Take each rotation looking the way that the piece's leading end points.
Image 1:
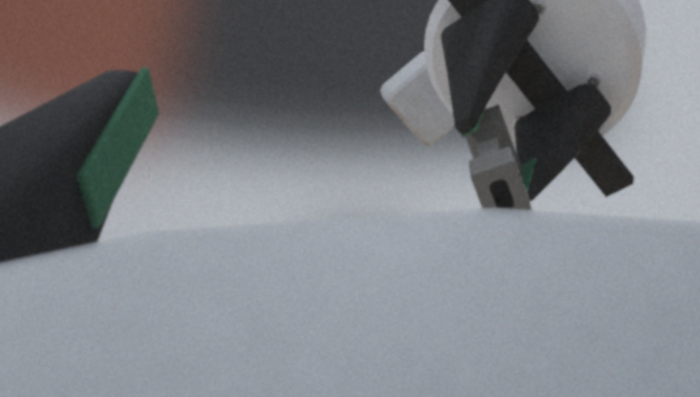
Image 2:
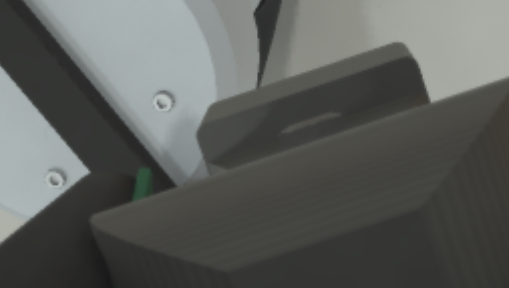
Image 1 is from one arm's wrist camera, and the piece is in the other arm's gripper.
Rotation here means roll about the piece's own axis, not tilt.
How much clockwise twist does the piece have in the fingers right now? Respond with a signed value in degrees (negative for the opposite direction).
-18.4

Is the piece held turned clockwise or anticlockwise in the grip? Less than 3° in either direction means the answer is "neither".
anticlockwise
